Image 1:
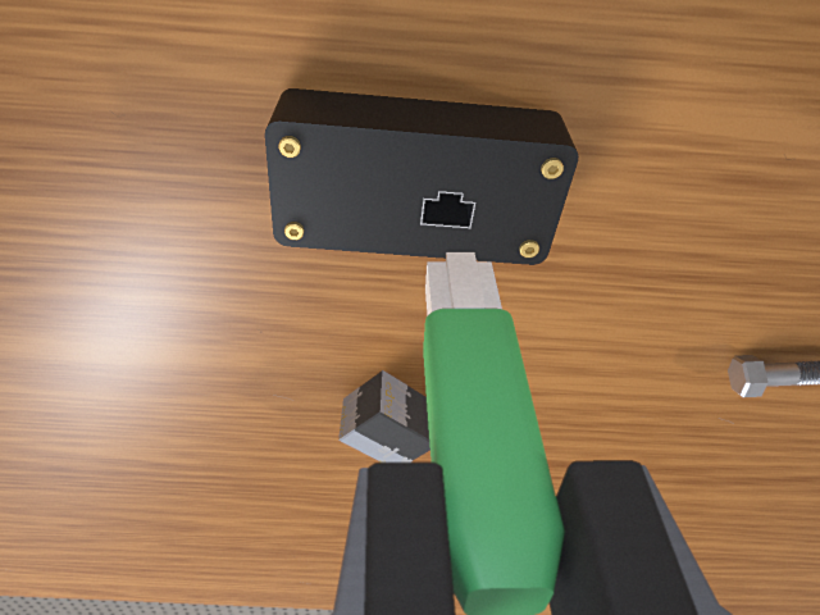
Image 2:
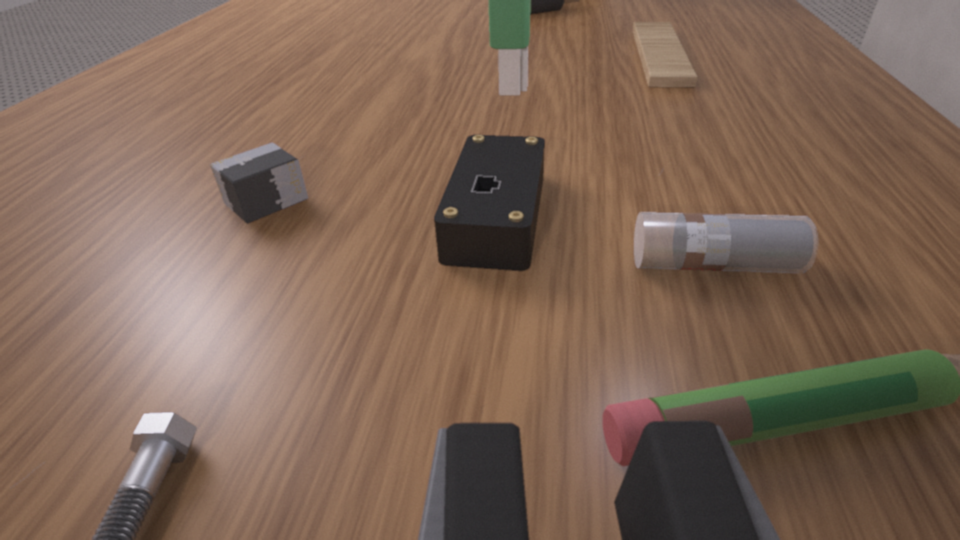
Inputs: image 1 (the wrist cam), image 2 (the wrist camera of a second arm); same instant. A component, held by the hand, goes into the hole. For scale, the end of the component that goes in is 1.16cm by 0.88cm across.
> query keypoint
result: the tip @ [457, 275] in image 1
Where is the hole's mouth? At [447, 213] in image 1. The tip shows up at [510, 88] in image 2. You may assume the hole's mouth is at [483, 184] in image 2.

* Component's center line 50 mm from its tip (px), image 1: [498, 541]
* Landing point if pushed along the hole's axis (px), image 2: [510, 184]
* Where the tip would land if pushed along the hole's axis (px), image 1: [449, 177]
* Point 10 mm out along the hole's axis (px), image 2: [483, 159]
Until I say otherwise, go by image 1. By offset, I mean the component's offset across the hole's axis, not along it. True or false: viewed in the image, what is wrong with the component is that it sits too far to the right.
True
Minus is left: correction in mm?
-1.0 mm
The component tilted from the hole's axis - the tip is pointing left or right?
Left
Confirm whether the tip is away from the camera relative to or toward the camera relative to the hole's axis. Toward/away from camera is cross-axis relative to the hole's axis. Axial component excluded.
Toward
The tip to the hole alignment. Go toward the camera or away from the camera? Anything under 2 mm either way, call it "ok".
Away
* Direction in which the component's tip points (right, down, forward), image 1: [-0.02, -0.67, 0.74]
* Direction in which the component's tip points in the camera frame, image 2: [0.04, 0.76, 0.65]
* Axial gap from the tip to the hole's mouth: 35.9 mm
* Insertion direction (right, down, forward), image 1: [0.02, -0.67, 0.74]
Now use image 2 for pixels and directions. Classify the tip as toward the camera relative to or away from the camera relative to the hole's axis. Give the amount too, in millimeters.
Toward, 0.4 mm
